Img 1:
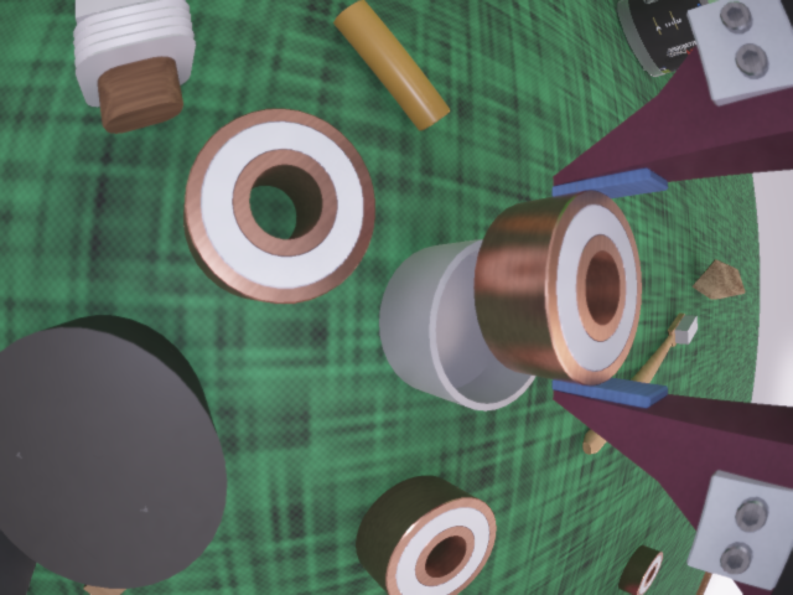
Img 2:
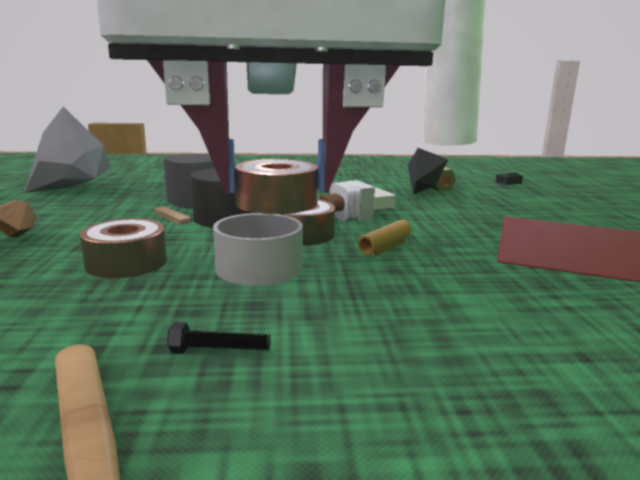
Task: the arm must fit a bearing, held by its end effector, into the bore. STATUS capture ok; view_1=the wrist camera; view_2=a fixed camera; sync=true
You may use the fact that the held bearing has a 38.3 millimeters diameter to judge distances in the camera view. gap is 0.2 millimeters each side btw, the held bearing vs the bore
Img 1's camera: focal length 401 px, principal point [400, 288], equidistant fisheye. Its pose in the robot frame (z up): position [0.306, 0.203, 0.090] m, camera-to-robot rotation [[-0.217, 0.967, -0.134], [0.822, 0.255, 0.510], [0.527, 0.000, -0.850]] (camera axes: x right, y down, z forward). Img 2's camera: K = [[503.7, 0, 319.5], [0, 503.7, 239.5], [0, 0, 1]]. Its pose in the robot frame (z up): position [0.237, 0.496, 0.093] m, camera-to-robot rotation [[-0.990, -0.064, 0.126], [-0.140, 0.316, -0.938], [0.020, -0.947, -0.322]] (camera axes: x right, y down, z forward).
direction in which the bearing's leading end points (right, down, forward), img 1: [-0.53, 0.00, 0.85]

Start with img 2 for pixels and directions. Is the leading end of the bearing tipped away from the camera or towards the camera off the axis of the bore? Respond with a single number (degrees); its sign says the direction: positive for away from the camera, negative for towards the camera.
0
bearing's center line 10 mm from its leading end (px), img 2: [276, 182]
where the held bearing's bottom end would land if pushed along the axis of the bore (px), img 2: [277, 225]
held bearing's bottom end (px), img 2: [277, 203]
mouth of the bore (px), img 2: [258, 225]
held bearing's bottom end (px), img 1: [536, 288]
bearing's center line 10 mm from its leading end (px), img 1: [573, 288]
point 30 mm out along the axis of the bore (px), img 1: [608, 335]
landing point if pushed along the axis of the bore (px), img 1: [501, 288]

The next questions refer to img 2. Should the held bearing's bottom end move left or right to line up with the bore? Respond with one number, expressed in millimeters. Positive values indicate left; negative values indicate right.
9

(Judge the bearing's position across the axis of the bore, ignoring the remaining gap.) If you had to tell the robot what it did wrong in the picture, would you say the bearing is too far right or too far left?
I'd say it's too far right.
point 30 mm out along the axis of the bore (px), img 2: [257, 162]
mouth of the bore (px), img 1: [499, 325]
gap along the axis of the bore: 11 mm
